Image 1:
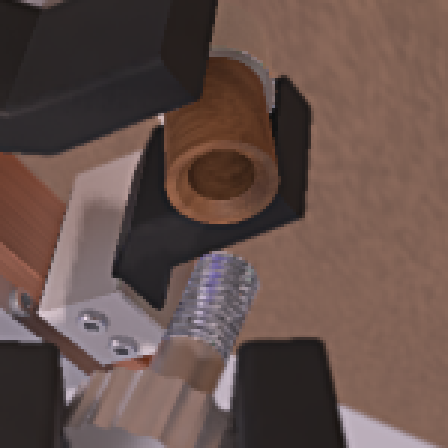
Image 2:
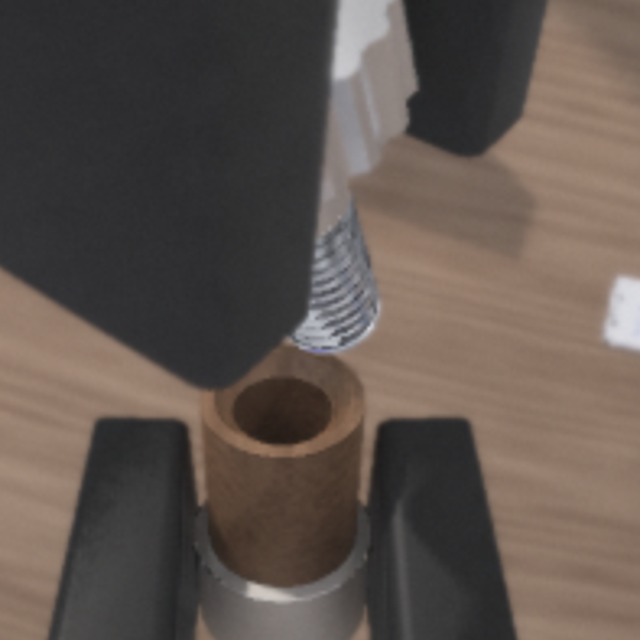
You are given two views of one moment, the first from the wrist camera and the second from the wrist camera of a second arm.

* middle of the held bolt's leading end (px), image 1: (228, 273)
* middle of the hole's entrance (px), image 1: (222, 183)
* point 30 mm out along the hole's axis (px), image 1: (240, 379)
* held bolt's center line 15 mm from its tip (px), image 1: (187, 367)
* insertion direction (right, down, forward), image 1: [0.01, -0.56, 0.83]
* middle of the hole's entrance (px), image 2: (282, 397)
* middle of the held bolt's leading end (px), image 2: (331, 313)
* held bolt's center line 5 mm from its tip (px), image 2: (318, 275)
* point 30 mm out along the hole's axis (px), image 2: (282, 76)
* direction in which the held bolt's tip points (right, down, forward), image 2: [0.21, 0.69, 0.69]
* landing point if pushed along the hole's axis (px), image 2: (327, 416)
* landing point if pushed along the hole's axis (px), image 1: (222, 209)
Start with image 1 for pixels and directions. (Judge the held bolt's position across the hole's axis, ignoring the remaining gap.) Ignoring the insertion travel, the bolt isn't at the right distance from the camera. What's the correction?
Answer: Bring it closer to the camera.
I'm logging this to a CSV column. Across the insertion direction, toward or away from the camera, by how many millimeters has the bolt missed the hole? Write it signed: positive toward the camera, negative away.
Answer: -4.4
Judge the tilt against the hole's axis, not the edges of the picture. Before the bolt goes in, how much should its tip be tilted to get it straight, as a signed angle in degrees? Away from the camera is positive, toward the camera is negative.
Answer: -3°
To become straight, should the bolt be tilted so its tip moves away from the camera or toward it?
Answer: It should be tilted so its tip moves toward the camera.
